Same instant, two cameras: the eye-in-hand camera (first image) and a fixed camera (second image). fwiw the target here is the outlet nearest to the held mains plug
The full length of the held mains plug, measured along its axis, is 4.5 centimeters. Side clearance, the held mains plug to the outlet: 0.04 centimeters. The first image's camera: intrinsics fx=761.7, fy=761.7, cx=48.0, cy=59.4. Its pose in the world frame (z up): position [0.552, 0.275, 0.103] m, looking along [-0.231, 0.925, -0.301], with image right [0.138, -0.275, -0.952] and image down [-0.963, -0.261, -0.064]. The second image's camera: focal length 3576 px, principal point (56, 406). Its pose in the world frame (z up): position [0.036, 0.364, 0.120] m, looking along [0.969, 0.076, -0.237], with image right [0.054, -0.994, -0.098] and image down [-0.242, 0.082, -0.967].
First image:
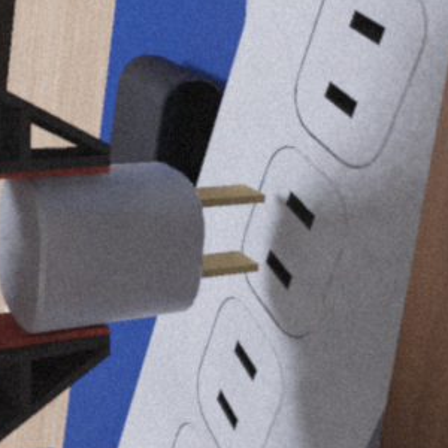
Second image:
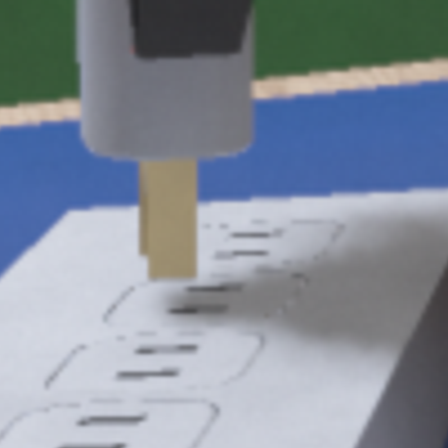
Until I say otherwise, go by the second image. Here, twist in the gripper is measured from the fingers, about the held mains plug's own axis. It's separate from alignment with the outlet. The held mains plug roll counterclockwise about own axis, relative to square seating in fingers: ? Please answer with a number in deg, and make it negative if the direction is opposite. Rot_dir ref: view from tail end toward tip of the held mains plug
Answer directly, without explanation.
-8.5
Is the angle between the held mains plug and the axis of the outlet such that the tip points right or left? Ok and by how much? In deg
Left, 4.6°
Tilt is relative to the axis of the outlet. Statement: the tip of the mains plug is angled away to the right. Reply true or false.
false
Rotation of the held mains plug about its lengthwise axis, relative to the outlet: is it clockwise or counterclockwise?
Counterclockwise
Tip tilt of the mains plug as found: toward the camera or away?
As found, the tip is tilted 2.7° away from the camera.
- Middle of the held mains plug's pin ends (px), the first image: (252, 227)
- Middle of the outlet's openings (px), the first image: (289, 240)
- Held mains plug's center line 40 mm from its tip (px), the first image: (45, 246)
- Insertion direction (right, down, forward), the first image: [0.95, 0.06, 0.30]
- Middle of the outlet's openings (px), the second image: (206, 298)
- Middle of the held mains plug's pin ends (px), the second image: (167, 267)
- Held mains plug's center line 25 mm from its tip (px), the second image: (165, 80)
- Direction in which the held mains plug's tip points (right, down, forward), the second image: [0.02, 0.96, 0.28]
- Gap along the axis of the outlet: 4.6 mm
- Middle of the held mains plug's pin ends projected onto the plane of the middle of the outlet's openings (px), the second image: (170, 301)
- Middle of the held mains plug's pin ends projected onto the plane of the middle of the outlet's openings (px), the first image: (274, 227)
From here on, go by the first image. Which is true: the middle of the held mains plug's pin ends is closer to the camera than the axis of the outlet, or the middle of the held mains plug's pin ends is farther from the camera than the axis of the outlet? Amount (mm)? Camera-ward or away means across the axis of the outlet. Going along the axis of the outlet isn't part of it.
Farther, 4.1 mm
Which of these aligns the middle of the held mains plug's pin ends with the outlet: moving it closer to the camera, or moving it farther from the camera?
Closer
